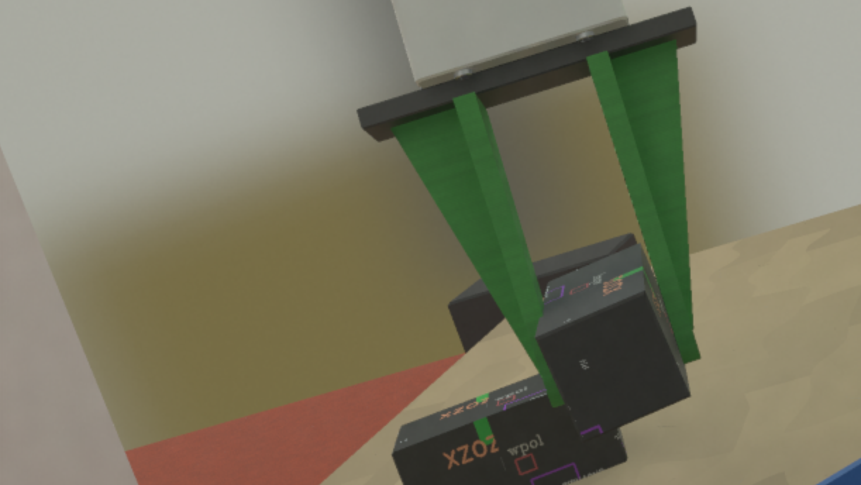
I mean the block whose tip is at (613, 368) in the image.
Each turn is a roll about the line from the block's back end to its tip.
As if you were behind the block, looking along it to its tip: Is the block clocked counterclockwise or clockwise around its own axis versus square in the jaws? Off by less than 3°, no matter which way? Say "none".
Clockwise
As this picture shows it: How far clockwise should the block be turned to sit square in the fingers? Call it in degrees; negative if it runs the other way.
6
